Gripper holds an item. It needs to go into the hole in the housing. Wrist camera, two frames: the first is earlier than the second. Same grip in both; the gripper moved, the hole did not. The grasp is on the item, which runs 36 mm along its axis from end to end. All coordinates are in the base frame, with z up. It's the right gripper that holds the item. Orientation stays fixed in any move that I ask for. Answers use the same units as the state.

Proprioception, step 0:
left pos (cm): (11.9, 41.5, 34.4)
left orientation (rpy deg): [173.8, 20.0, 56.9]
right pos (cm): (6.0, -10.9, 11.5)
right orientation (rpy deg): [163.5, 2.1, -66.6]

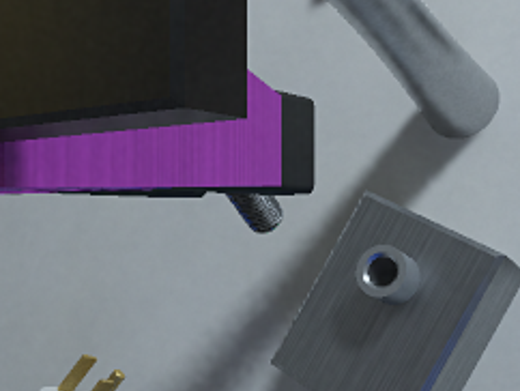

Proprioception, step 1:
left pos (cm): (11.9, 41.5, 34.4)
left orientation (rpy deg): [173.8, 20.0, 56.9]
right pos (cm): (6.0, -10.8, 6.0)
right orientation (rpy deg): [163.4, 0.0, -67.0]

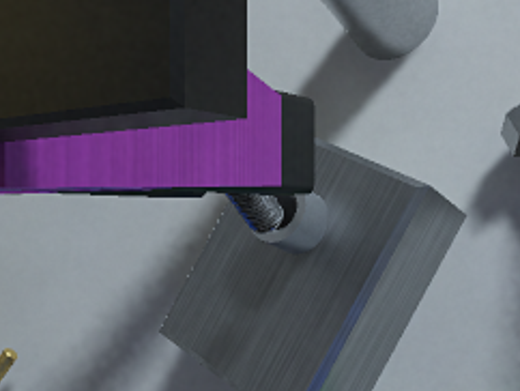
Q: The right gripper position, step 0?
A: (6.0, -10.9, 11.5)
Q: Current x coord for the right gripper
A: 6.0
